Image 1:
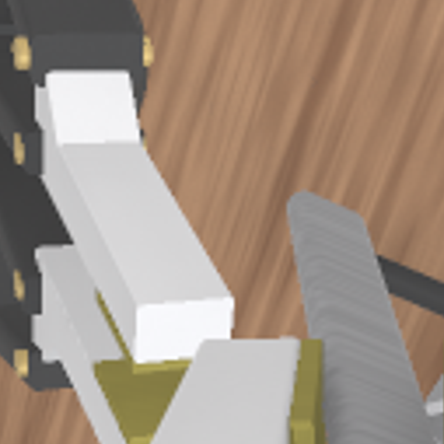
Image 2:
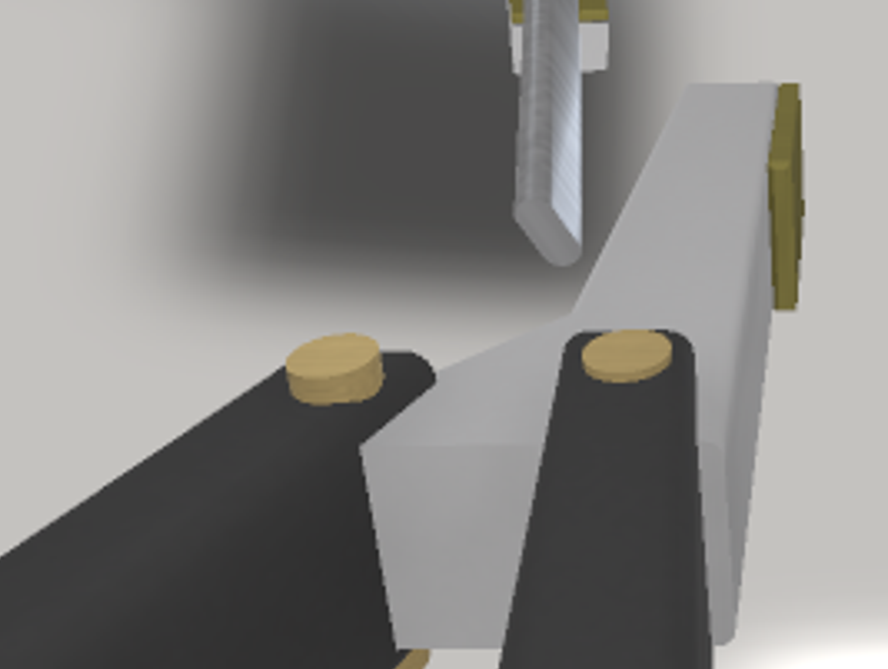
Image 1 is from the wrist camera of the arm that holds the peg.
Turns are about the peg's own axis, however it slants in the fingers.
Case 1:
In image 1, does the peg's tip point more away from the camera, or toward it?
Away

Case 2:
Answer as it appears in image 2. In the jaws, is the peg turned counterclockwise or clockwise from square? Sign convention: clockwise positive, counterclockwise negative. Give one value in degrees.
-27
